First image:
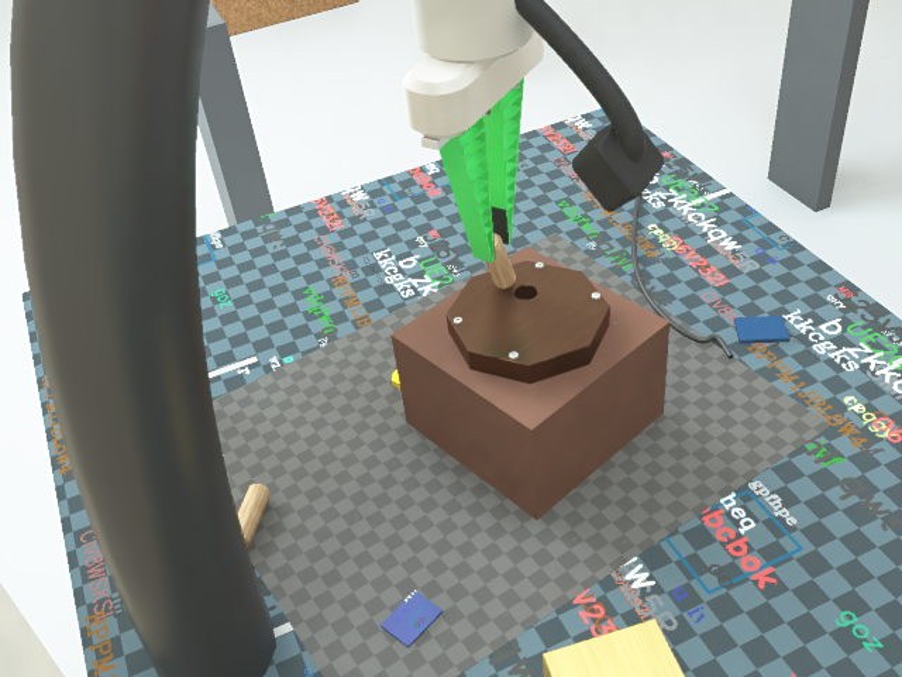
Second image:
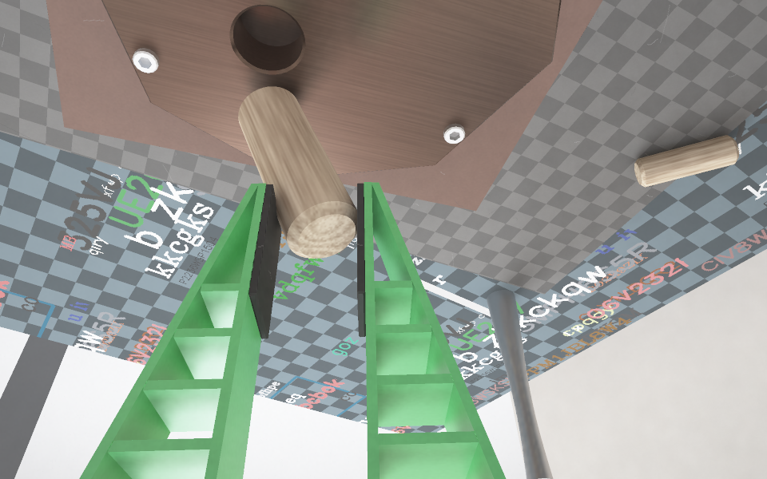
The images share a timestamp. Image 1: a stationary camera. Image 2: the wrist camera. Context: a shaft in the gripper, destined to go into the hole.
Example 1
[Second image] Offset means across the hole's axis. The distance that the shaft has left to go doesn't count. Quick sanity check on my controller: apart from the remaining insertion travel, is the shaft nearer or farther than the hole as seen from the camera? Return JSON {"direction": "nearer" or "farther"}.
{"direction": "farther"}
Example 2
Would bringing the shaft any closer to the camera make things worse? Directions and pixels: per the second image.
No
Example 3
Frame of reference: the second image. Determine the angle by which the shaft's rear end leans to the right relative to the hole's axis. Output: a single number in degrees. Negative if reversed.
19.6
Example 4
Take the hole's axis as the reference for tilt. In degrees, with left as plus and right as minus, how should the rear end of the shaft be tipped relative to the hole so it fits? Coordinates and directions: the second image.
+19.6°
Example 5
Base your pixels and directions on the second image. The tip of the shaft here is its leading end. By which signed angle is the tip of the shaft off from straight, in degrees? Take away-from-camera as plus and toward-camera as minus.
+6.9°
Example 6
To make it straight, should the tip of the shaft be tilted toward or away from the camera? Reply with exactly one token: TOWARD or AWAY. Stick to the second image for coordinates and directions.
TOWARD
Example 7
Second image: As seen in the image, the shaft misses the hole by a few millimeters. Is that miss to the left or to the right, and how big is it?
To the right, 3 mm
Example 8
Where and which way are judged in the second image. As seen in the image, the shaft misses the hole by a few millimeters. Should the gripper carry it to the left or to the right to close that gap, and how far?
To the left, 3 mm
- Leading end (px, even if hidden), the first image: (505, 280)
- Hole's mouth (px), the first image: (525, 292)
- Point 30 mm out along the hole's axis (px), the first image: (523, 256)
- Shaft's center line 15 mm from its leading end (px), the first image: (500, 268)
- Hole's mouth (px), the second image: (267, 41)
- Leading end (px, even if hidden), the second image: (267, 110)
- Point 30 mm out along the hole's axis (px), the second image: (251, 116)
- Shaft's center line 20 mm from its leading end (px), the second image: (289, 157)
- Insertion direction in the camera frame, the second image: [-0.03, -0.74, 0.67]
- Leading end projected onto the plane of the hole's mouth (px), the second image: (269, 102)
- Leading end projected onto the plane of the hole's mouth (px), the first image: (505, 284)
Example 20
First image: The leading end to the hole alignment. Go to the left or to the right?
Right
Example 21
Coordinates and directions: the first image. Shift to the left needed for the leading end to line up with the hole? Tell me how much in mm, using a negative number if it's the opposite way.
-13
